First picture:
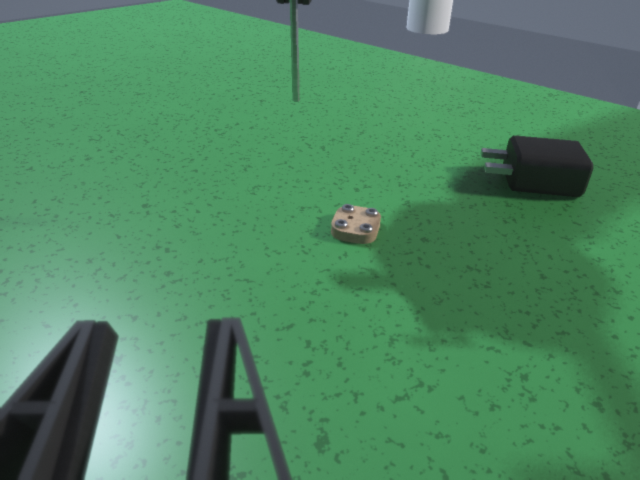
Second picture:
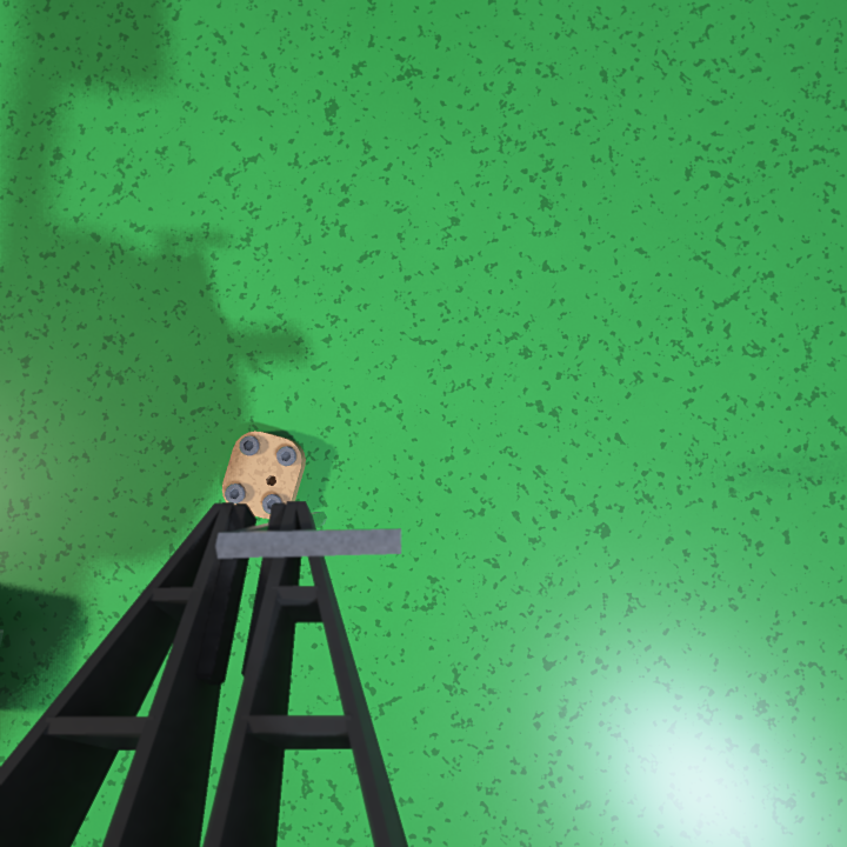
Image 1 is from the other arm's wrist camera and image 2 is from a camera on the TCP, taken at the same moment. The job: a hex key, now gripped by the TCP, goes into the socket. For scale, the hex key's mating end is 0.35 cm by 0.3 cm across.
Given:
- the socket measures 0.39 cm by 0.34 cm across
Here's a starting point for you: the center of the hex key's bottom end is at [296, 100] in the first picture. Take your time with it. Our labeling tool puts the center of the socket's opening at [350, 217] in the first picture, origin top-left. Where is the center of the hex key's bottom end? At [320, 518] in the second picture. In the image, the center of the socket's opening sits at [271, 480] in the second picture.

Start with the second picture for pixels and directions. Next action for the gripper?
Swing the hex key's tail end 3° toward the bottom of the picture, pivoting on its tip. Roll it 17° clockwise, as seen from its tail end. Shift the hex key 29.6 mm to the left and 6.1 mm toward the top of the picture. Then push it straight in.
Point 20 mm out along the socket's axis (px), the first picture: [352, 184]
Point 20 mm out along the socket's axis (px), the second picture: [251, 483]
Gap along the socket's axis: 60.7 mm
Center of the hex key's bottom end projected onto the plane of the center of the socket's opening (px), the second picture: [358, 498]
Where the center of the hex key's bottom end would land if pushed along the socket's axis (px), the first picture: [294, 210]
